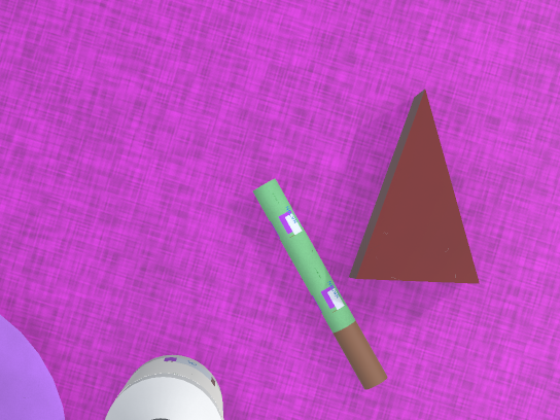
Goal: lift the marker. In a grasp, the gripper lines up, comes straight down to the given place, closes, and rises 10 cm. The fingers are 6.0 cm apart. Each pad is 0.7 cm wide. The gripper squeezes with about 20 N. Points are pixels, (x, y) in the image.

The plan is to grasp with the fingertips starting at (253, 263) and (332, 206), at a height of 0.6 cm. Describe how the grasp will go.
It's held firmly, and lifts cleanly.
